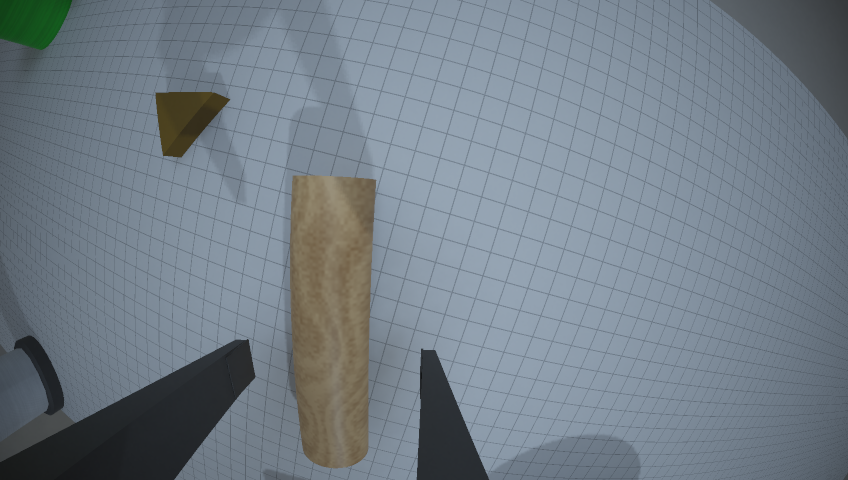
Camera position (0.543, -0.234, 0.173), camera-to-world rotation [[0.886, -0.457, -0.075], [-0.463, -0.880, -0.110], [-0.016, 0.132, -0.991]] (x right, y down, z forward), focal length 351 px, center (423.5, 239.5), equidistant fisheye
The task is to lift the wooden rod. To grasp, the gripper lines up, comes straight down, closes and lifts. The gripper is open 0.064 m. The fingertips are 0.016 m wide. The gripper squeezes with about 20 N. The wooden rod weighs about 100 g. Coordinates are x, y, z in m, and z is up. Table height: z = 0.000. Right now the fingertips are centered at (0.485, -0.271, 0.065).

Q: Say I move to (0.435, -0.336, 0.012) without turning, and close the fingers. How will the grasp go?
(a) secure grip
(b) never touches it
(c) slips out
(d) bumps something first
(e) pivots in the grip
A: a

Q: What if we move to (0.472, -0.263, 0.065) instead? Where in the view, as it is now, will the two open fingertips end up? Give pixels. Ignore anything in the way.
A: (220, 351) and (378, 364)
